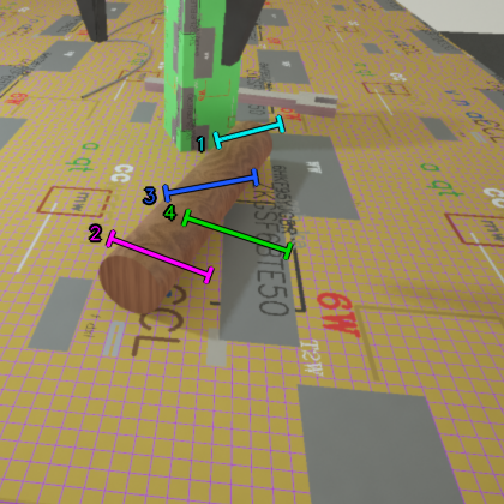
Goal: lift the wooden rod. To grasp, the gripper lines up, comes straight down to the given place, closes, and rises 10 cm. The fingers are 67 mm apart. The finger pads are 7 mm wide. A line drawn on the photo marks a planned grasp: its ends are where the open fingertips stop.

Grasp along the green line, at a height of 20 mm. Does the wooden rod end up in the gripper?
No
